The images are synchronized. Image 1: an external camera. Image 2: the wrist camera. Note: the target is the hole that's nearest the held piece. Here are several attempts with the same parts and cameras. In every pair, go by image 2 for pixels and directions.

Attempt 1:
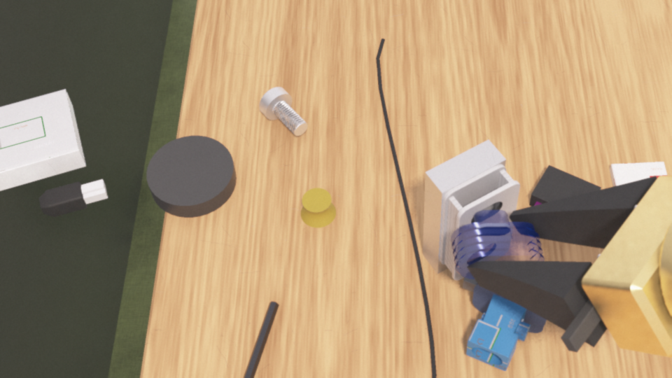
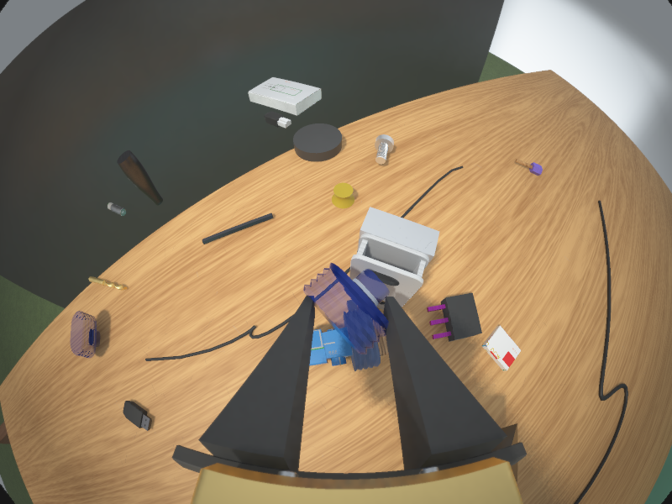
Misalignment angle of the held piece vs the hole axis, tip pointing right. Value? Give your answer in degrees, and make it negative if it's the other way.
+26.0
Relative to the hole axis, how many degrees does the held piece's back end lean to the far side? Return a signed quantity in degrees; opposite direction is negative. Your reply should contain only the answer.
+1.7
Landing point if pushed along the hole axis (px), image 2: (380, 273)

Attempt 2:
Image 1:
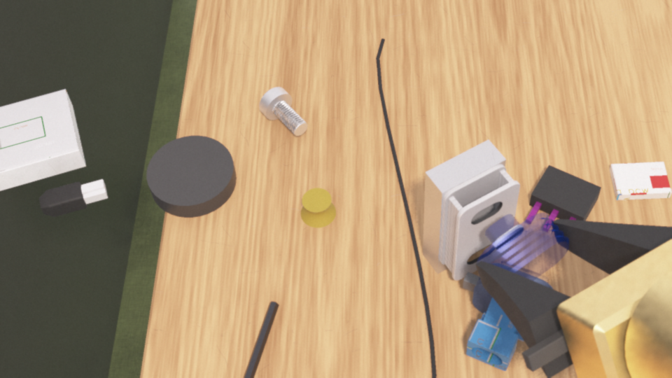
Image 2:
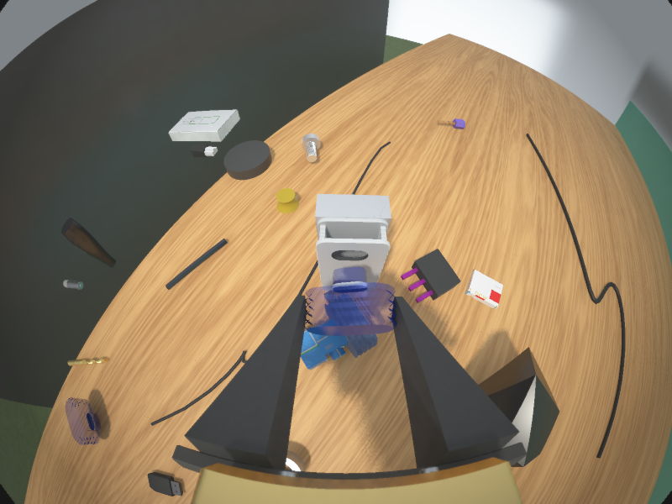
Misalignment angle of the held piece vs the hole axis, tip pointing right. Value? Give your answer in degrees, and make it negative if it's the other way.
0.0
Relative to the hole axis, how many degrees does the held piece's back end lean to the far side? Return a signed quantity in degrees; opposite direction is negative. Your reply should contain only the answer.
0.0
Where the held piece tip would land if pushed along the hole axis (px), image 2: (349, 253)

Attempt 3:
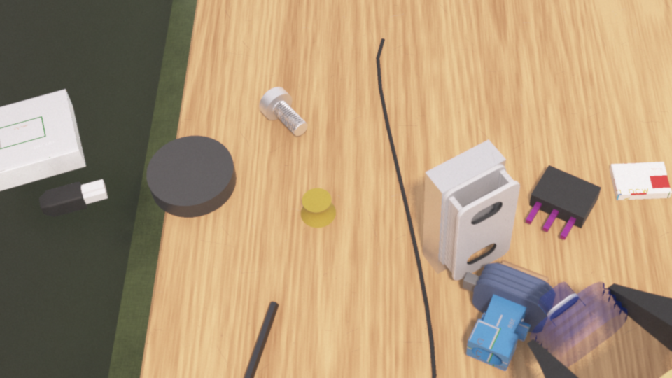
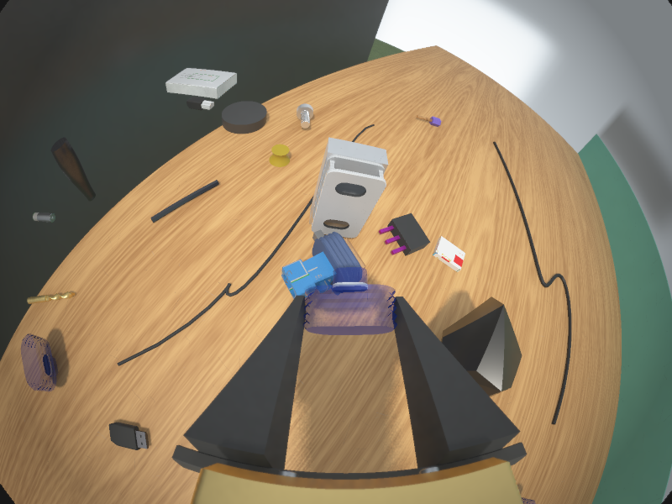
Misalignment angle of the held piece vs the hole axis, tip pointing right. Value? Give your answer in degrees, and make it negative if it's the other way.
0.0
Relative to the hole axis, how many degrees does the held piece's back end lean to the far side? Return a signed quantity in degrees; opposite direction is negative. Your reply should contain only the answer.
0.0
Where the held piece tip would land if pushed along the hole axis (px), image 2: (349, 188)

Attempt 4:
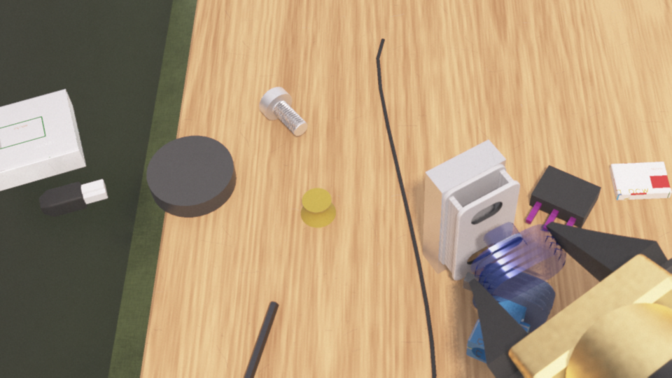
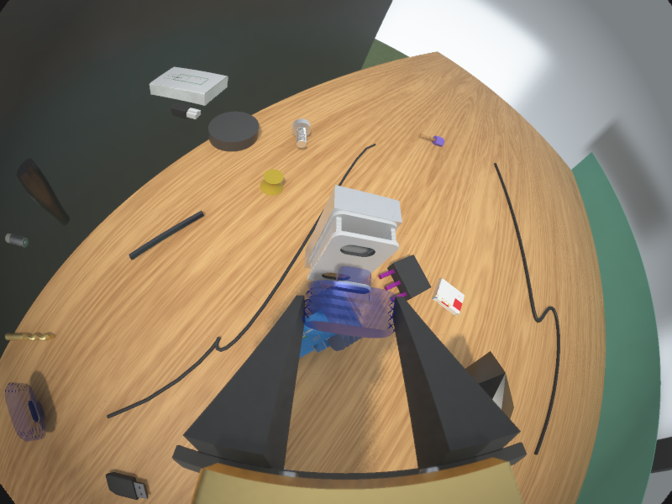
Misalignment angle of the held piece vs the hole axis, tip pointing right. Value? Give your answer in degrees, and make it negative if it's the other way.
+5.9
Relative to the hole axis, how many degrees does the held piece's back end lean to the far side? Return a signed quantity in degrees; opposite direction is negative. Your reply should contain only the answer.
-2.3
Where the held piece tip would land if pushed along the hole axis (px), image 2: (354, 247)

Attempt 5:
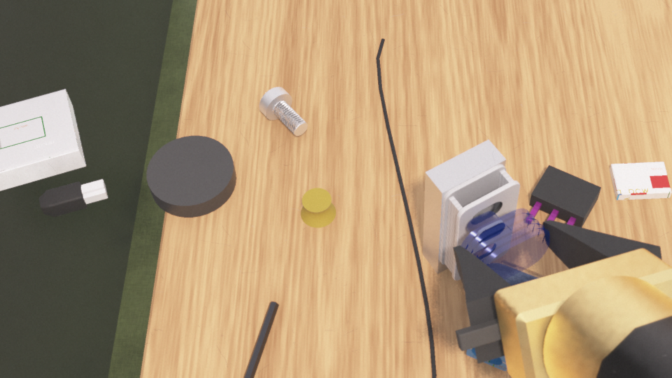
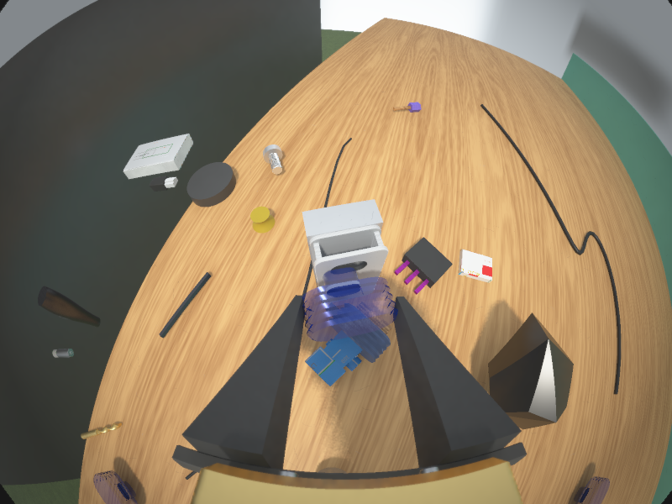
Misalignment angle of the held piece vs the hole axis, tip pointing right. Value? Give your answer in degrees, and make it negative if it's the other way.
-1.9
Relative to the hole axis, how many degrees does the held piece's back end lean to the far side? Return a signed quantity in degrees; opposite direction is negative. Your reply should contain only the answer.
-7.2
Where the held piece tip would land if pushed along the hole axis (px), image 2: (338, 269)
